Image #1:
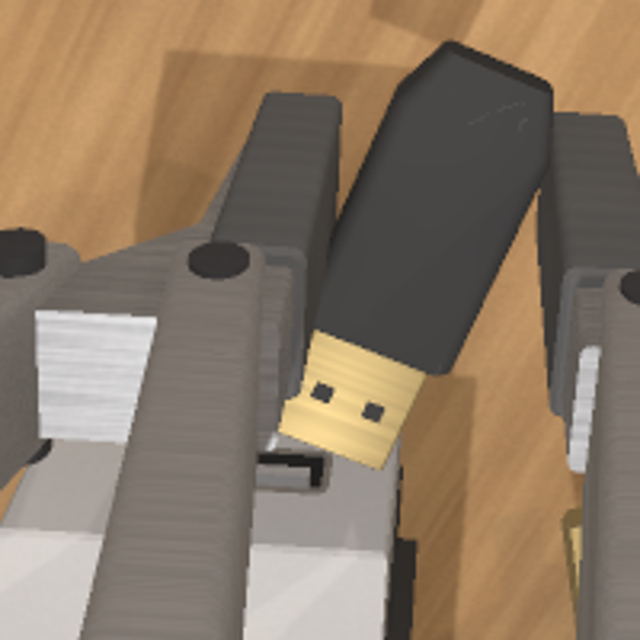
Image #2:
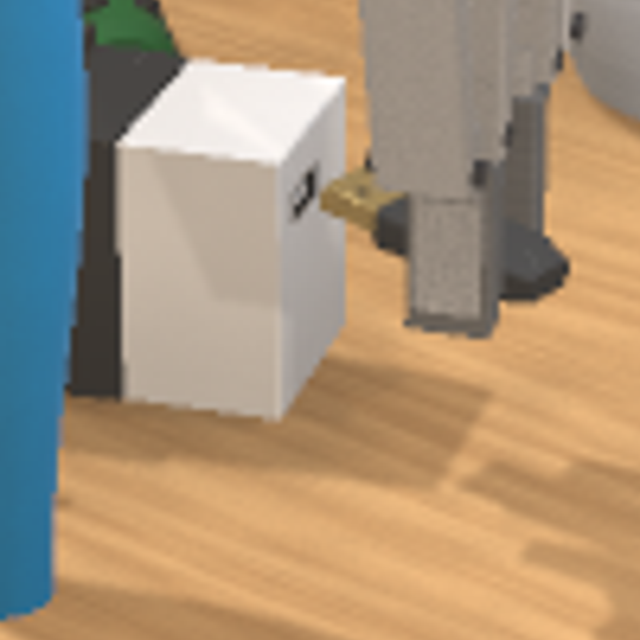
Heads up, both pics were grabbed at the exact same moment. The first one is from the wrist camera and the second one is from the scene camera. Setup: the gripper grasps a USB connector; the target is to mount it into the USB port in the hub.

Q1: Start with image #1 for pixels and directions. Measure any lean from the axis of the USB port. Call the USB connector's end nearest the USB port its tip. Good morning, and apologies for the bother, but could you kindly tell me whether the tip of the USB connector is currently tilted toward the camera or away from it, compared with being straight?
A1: Toward

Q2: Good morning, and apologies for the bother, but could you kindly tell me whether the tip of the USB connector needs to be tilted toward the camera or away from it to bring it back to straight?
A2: Away

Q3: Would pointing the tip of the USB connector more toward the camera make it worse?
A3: Yes

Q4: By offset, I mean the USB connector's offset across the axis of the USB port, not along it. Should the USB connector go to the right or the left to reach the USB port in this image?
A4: The left

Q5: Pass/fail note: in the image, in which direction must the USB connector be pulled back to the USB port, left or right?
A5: Left

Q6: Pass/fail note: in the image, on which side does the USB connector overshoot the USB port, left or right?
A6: Right

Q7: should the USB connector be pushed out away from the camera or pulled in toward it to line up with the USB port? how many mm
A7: pushed out away from the camera, 6 mm

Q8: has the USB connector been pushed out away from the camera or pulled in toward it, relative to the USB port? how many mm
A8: pulled in toward the camera, 6 mm

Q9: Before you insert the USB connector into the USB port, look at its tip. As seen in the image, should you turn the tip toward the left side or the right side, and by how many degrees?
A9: The right side, 21 degrees

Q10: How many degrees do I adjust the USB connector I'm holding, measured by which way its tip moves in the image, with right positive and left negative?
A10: 21°
